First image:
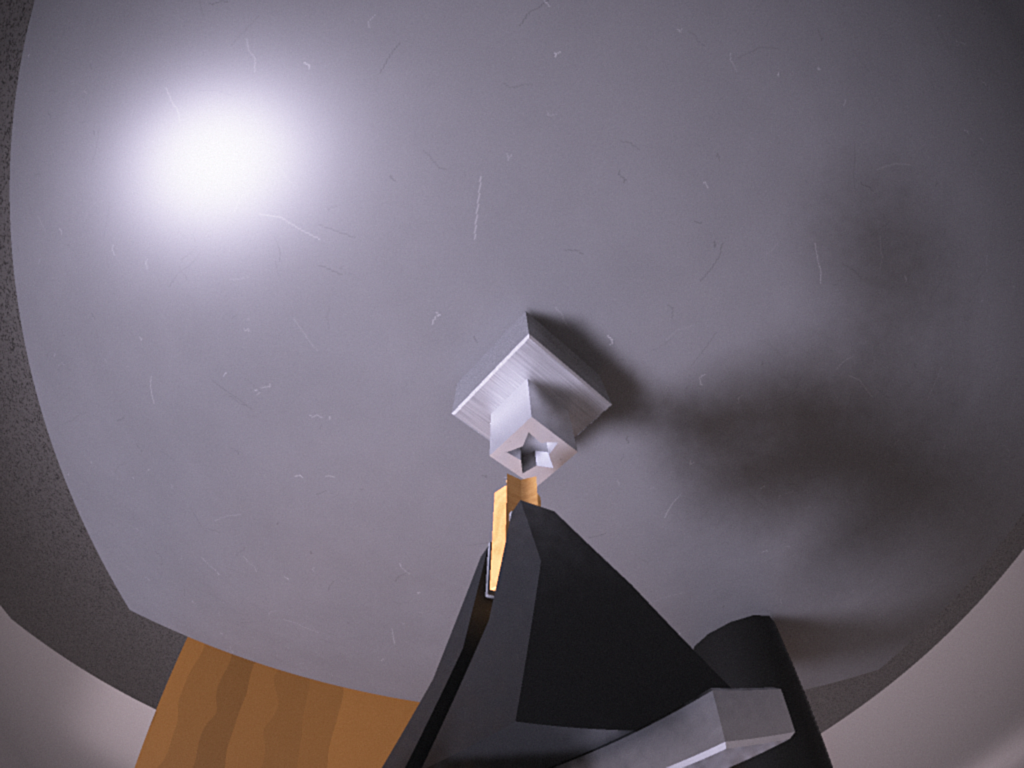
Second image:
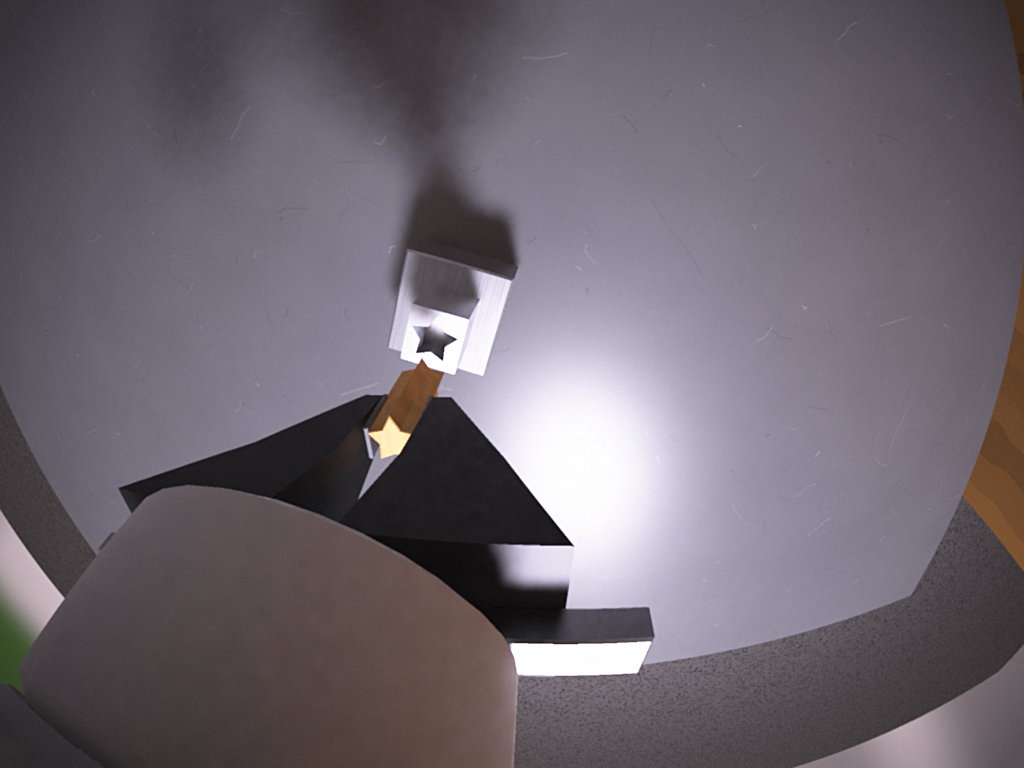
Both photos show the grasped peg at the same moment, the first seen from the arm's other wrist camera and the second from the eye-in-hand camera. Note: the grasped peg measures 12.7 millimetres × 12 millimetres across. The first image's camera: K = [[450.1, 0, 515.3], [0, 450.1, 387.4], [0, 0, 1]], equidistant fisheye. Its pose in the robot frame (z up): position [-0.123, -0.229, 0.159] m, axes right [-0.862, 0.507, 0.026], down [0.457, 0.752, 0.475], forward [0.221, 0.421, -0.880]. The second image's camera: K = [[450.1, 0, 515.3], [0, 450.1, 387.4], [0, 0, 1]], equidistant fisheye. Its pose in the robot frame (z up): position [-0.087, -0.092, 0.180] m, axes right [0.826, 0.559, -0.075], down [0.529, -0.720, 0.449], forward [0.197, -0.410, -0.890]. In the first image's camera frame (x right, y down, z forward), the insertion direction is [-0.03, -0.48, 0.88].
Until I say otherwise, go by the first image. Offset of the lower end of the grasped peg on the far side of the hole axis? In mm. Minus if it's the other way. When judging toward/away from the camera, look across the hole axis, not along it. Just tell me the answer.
-2
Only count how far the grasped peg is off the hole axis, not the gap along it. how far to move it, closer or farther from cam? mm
farther, 2 mm
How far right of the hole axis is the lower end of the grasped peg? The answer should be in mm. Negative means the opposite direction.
-5
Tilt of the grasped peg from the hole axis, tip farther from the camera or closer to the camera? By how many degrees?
closer, 1°
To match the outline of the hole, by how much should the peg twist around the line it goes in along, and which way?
Clockwise, 16°.
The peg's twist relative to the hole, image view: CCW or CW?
CCW
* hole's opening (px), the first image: [533, 454]
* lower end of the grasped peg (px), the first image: [518, 488]
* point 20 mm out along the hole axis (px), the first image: [538, 498]
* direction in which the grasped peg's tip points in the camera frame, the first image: [0.00, -0.49, 0.87]
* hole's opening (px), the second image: [433, 339]
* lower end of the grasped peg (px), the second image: [424, 377]
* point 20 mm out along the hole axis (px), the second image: [416, 364]
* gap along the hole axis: 17 mm
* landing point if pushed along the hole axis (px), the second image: [437, 354]
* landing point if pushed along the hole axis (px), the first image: [517, 451]
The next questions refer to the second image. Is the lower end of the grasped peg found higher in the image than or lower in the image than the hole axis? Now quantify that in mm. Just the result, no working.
lower, 5 mm
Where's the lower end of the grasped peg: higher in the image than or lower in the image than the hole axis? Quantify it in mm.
lower, 5 mm
